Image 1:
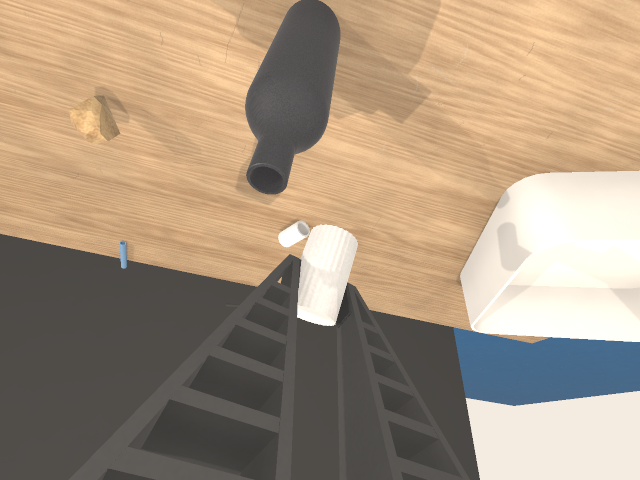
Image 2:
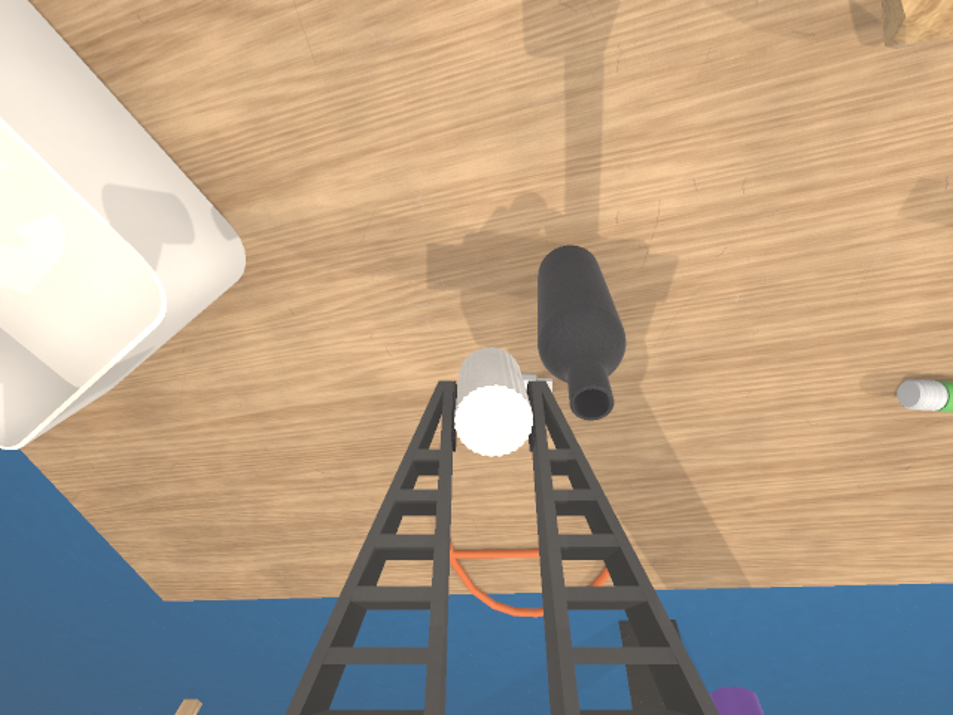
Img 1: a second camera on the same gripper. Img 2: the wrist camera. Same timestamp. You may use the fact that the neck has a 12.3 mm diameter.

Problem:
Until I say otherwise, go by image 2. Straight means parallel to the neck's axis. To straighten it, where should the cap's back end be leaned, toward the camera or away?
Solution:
It should be leaned away from the camera.
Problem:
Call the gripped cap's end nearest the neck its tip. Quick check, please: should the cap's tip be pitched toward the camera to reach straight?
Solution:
Yes
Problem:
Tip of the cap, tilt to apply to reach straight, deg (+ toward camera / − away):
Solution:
11°
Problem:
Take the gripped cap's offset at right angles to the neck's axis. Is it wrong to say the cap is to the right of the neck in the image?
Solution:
Yes
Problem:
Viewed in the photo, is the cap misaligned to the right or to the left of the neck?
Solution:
Left
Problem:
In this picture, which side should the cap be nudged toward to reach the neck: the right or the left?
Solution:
It should be nudged toward the right.
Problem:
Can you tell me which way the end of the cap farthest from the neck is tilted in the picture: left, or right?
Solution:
Right
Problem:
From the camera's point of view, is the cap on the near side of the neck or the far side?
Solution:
The near side.
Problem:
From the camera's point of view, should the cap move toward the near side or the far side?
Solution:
Toward the far side.
